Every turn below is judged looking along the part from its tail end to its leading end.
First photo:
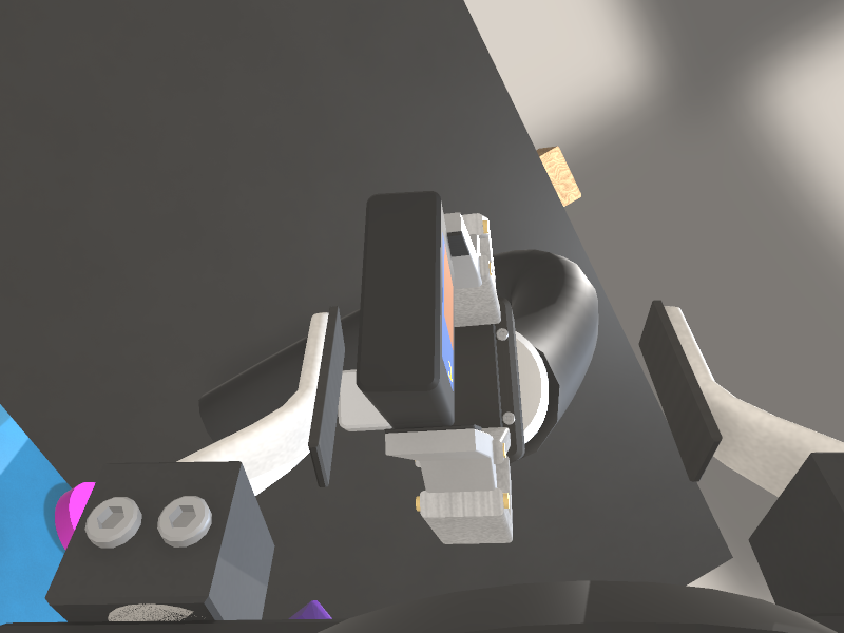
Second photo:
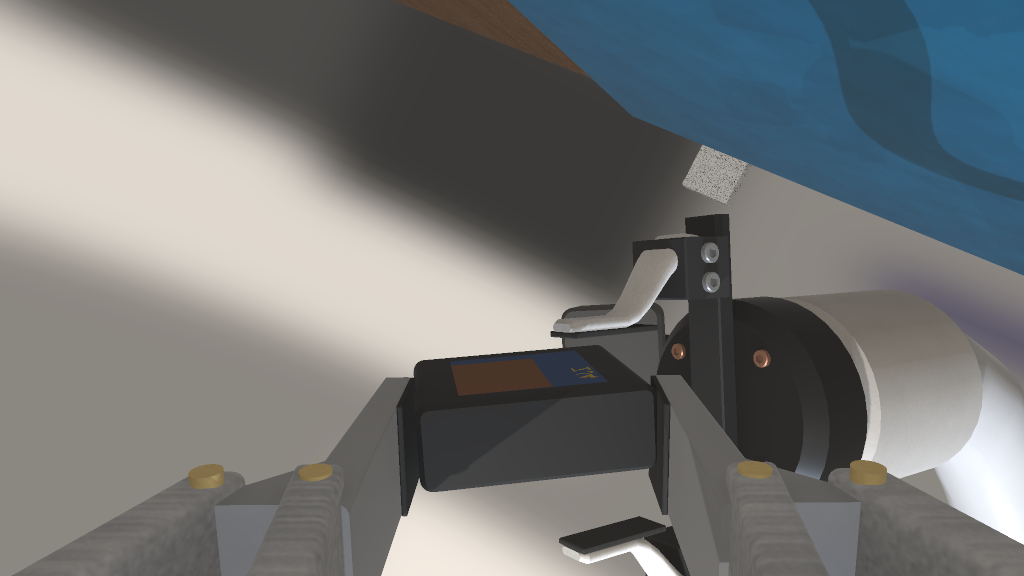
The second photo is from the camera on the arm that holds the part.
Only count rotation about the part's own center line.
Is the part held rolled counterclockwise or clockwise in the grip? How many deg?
Counterclockwise, 3 degrees

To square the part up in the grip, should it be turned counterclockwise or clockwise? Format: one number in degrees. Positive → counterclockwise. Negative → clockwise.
-3

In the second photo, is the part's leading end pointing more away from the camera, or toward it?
Away
